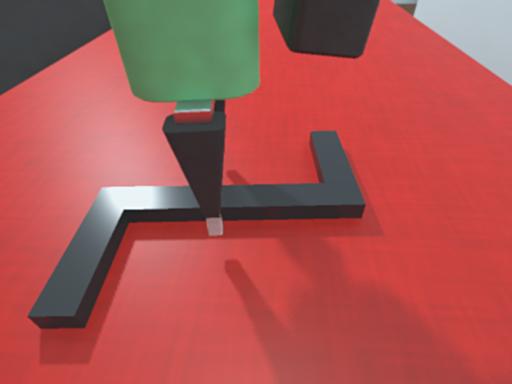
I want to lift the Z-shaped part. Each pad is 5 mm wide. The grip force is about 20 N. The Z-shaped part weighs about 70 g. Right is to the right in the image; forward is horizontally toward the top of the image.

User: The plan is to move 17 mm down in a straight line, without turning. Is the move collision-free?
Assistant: No
